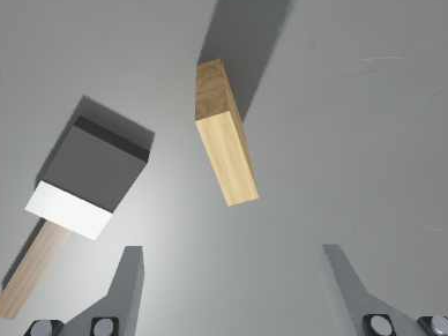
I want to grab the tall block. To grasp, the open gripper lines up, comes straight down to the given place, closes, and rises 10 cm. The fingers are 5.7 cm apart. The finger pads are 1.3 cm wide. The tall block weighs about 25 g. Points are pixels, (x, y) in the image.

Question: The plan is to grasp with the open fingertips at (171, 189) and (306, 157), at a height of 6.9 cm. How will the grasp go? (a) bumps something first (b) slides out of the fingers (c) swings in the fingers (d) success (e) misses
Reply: e
